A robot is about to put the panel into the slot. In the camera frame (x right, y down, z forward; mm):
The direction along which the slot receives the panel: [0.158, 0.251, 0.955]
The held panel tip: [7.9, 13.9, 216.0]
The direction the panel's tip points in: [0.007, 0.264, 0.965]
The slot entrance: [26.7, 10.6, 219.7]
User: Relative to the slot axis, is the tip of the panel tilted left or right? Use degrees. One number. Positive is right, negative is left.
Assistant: -9
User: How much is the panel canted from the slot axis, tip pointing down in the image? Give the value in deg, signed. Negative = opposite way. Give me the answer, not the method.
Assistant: 1
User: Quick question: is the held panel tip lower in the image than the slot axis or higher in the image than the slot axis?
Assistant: Lower
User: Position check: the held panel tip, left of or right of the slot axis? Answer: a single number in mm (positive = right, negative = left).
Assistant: -18.2
